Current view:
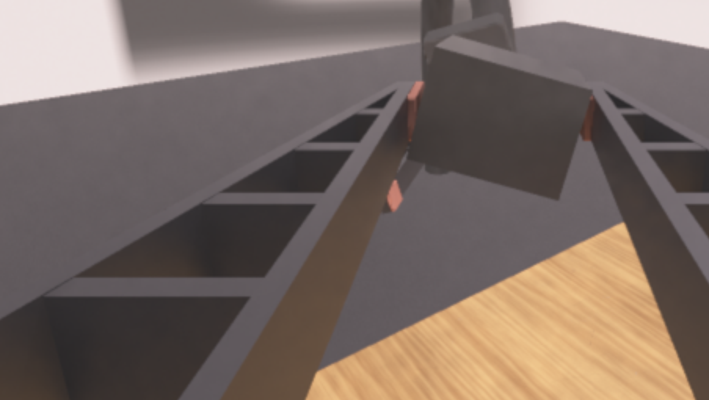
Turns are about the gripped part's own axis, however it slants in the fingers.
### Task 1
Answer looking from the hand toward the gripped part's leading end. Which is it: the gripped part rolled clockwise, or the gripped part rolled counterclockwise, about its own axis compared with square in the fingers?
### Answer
Clockwise
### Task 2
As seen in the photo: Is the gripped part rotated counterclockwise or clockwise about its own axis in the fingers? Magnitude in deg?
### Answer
15° clockwise
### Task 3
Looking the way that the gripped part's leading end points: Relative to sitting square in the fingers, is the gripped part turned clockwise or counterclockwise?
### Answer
Clockwise
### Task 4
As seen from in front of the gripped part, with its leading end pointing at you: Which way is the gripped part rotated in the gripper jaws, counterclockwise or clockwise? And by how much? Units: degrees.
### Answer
15° counterclockwise
